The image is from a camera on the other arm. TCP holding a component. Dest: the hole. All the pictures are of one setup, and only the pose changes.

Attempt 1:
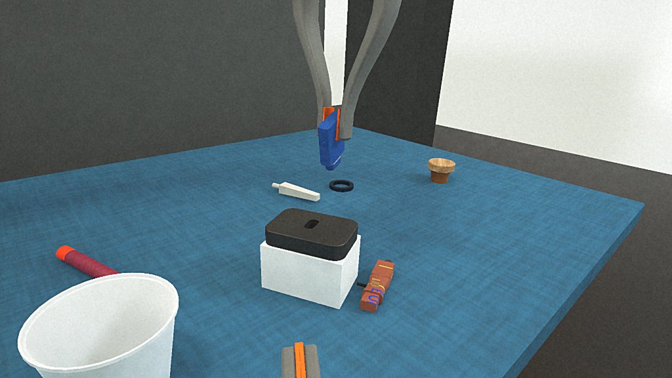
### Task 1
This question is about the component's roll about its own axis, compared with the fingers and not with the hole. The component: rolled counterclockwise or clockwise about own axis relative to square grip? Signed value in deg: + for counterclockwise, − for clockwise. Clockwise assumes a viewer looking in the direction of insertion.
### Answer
3
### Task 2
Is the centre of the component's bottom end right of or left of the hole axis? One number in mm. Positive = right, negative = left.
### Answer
15
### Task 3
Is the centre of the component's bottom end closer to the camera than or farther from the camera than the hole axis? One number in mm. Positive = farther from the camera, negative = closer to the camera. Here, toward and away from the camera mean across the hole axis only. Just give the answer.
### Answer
-5
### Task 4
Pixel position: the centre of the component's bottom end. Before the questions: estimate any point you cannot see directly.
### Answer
[333, 164]
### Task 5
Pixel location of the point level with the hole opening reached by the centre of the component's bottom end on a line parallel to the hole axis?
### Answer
[330, 227]

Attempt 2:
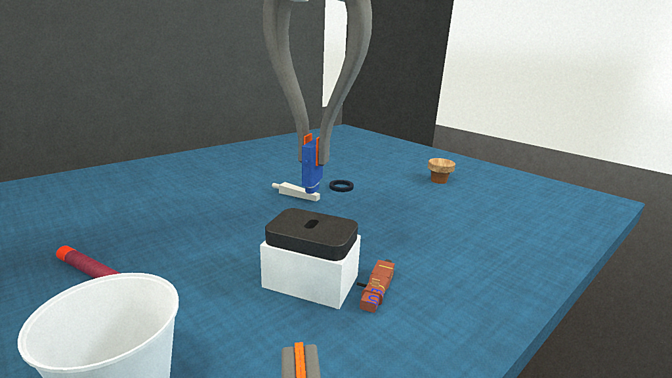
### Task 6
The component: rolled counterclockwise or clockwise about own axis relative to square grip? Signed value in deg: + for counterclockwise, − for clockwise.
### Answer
0
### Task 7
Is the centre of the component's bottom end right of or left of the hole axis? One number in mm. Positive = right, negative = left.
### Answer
0
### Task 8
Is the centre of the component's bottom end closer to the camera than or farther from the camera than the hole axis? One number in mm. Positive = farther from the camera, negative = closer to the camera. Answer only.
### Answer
0
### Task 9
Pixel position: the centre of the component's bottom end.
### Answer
[312, 190]
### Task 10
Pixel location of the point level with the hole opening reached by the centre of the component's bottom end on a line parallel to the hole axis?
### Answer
[311, 224]

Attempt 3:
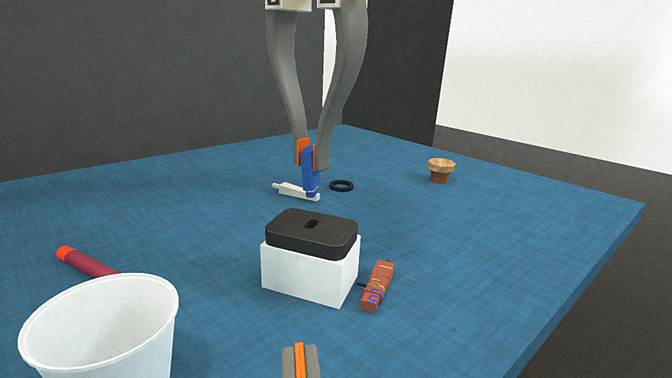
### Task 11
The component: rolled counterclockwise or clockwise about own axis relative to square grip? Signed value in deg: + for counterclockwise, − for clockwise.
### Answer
29
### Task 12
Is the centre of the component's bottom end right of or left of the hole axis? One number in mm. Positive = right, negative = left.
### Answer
0
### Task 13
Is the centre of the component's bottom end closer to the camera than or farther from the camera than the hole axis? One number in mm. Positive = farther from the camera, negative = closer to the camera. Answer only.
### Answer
5
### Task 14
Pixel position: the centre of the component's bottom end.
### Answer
[312, 194]
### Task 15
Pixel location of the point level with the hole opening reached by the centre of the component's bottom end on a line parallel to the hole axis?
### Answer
[311, 221]

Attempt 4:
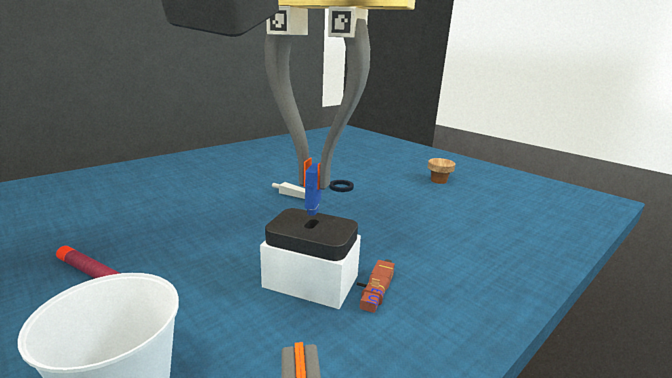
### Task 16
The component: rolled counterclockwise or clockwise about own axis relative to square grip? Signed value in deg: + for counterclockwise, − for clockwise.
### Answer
9
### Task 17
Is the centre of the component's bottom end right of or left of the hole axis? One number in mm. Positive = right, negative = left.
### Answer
1
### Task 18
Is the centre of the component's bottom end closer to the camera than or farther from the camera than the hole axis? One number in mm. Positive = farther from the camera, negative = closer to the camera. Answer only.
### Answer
6
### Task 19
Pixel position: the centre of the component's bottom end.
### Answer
[312, 211]
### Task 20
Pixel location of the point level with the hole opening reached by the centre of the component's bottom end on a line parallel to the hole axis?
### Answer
[312, 220]

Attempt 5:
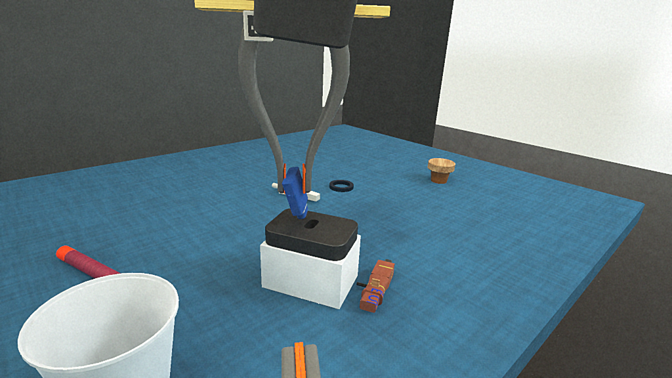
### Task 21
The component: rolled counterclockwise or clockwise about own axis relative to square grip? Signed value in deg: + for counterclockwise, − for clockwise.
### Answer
-16
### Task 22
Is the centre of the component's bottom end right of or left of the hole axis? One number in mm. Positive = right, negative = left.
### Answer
-7
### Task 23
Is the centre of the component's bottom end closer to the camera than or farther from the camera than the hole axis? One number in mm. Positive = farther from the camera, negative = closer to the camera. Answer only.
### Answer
9
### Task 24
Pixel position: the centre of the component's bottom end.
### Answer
[302, 213]
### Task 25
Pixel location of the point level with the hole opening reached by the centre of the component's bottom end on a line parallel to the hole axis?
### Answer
[302, 218]

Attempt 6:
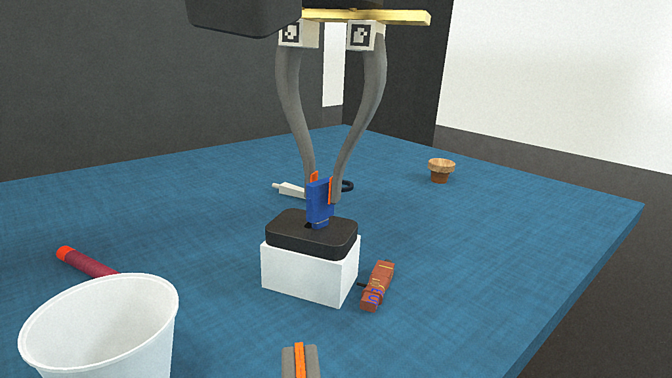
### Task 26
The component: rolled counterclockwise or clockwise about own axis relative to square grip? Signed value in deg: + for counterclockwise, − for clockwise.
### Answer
-25
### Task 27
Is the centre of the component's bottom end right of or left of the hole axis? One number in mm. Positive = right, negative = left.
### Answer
7
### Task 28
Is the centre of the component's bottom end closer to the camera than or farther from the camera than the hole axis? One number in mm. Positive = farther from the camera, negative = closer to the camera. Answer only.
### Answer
-3
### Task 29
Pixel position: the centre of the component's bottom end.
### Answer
[320, 225]
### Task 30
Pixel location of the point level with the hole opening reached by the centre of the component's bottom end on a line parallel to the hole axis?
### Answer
[320, 225]
